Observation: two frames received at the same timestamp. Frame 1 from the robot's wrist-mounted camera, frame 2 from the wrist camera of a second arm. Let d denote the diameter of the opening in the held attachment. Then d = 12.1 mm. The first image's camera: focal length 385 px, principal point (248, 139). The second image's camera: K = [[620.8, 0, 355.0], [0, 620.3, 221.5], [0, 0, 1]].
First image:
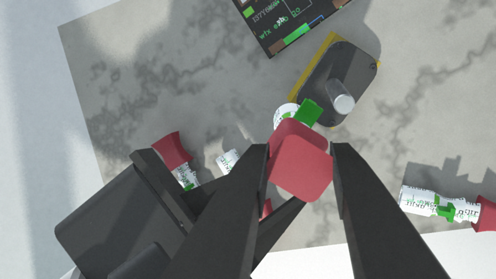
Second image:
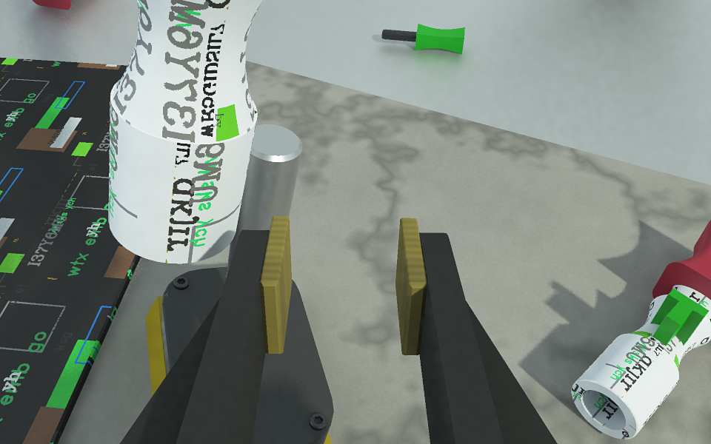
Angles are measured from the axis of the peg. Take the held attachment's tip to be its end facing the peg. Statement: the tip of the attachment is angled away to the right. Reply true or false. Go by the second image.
false

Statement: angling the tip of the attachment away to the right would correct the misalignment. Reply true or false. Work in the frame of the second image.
true

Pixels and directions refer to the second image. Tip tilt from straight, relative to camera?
3° toward the camera.

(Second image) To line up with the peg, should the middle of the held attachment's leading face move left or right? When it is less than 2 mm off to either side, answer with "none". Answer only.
Right

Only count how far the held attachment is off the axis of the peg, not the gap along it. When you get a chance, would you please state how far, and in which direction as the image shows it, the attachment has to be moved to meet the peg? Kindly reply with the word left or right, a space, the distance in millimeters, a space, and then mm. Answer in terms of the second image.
right 14.4 mm

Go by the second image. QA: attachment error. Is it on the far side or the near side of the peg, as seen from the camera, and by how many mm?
Near side, 25.8 mm

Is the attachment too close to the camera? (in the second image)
Yes.
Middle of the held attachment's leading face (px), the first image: (290, 119)
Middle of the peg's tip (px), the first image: (344, 104)
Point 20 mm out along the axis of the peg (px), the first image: (349, 112)
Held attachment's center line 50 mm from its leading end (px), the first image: (296, 147)
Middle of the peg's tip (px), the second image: (273, 139)
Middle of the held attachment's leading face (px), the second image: (174, 221)
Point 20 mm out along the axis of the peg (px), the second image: (288, 40)
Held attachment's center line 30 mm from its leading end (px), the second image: (194, 31)
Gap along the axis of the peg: 1.8 mm
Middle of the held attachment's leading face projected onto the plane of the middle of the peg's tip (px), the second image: (174, 229)
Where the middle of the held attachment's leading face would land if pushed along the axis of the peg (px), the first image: (290, 118)

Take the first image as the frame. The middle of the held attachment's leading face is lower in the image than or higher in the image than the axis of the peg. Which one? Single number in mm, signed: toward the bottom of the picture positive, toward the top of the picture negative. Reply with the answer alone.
8.4

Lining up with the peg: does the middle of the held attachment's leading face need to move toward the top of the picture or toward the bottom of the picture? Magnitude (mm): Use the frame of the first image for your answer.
Up, 8.4 mm
